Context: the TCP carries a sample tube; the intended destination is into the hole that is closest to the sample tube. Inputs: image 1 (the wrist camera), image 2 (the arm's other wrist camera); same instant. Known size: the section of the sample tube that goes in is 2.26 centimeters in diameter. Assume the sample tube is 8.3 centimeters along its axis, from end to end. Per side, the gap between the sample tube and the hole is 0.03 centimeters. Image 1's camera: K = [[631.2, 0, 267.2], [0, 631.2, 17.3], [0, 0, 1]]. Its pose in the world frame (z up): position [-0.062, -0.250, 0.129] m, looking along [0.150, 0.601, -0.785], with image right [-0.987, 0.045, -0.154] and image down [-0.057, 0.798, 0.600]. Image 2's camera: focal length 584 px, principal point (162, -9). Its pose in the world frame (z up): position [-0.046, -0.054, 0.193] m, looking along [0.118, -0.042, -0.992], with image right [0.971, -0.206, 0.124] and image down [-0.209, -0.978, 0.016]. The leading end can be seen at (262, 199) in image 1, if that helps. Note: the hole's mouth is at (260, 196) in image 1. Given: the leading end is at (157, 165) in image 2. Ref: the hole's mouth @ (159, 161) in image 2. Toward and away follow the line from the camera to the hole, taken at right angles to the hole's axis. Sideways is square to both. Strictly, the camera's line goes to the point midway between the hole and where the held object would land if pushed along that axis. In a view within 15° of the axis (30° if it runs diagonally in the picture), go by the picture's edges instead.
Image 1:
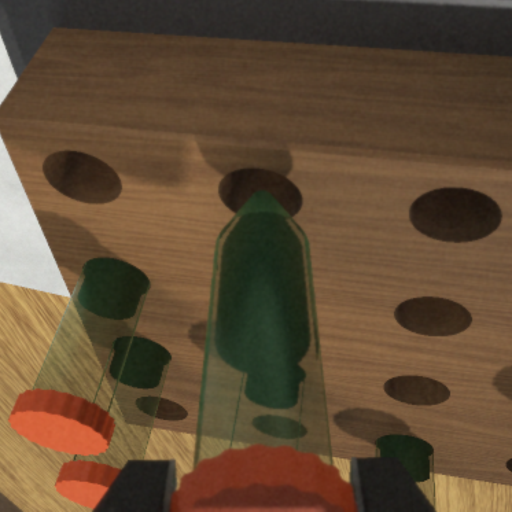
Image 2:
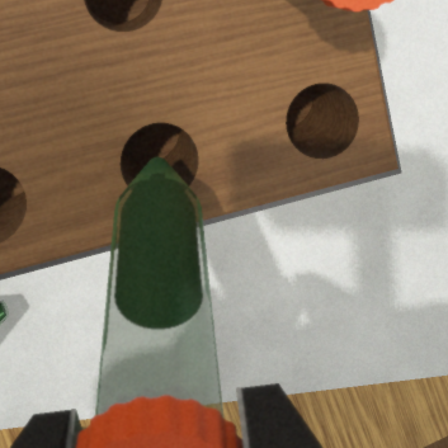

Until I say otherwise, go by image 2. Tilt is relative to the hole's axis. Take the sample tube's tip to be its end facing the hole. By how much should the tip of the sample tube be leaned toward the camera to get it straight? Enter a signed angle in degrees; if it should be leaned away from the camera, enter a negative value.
-15.8°
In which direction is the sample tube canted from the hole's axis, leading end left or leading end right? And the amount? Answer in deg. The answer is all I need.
right, 12.3 degrees
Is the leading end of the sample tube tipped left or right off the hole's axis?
right
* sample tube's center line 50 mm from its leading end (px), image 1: (262, 357)
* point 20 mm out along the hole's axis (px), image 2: (168, 185)
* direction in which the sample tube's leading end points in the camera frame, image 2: [-0.01, -0.34, 0.94]
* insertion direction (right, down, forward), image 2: [-0.12, -0.02, 0.99]
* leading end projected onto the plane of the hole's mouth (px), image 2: (157, 163)
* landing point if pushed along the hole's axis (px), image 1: (262, 195)
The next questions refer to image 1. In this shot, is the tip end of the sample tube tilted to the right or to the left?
It's tilted to the left.
